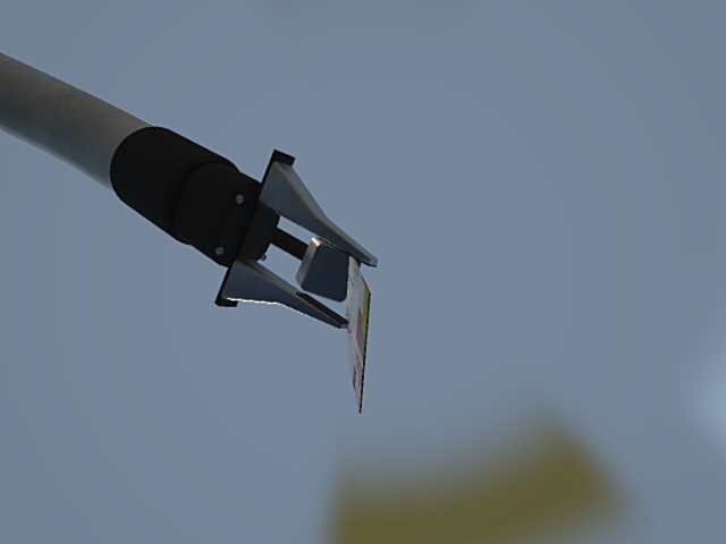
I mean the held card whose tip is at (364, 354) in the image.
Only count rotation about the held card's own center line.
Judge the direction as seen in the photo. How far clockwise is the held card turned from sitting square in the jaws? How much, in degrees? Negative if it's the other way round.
-19
